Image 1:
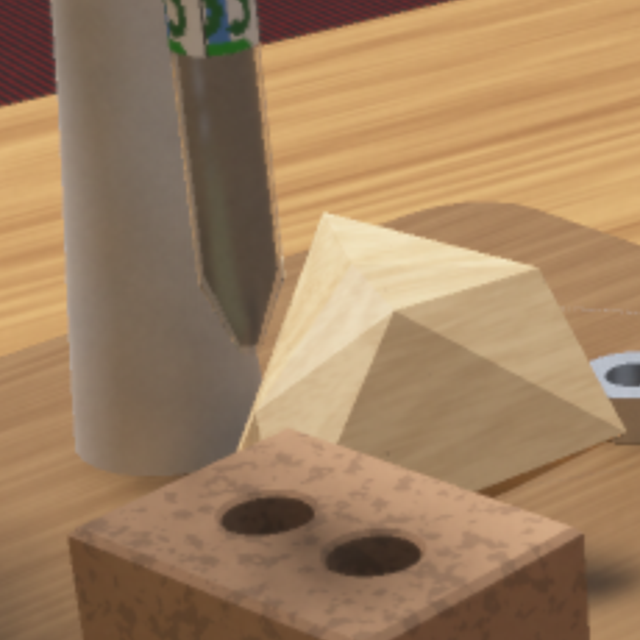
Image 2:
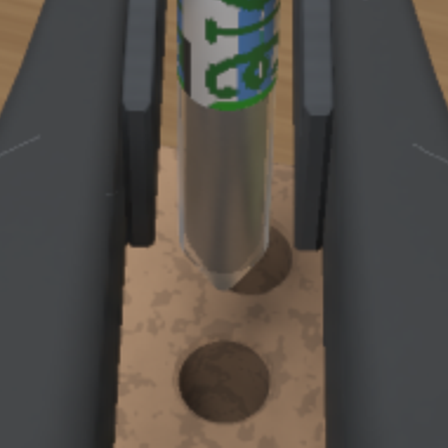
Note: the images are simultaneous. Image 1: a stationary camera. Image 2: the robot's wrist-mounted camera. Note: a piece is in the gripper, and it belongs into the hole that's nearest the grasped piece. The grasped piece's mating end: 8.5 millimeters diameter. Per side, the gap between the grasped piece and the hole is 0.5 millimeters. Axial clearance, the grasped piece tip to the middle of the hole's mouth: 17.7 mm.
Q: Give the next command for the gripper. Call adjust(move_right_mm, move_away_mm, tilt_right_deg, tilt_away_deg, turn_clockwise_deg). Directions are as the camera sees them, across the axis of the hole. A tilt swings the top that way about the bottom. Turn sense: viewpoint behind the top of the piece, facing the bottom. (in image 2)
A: adjust(0.4, 0.1, 0, 0, 0)
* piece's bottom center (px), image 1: (249, 350)
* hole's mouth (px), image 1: (267, 512)
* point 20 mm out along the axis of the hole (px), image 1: (246, 330)
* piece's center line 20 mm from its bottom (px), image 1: (227, 159)
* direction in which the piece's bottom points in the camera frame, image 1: [0.05, 0.89, 0.45]
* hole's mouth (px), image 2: (224, 378)
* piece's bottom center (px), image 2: (222, 281)
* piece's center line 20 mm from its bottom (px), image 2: (225, 154)
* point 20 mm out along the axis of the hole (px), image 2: (227, 266)
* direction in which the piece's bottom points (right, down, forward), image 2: [-0.01, 0.74, 0.67]
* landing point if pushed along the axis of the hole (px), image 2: (220, 379)
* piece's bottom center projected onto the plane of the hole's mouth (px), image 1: (268, 510)
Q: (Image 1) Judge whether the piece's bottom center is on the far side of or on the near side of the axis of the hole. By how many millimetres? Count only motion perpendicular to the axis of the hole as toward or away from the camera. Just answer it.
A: 0.4 mm to the far side
